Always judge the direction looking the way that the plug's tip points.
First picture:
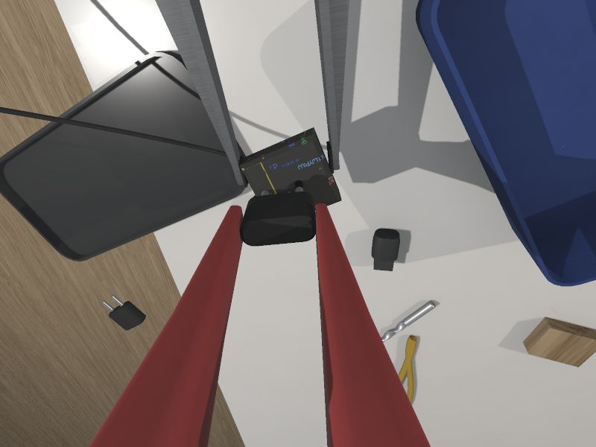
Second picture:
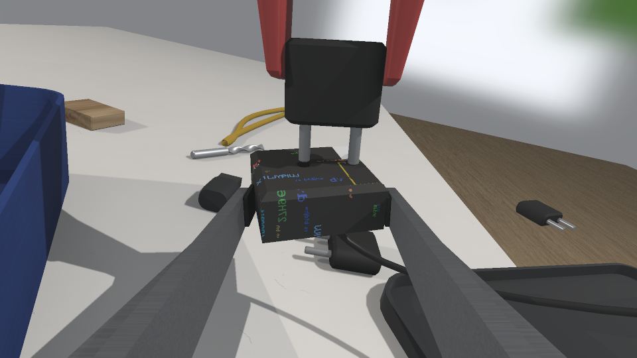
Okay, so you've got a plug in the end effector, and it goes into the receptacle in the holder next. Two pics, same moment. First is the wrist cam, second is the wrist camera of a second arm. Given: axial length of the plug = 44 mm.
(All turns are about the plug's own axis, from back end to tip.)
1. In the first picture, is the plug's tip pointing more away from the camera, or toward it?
away

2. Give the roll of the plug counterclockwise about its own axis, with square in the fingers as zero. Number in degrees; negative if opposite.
5.0

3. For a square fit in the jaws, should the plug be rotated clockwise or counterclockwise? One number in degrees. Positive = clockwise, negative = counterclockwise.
5.0
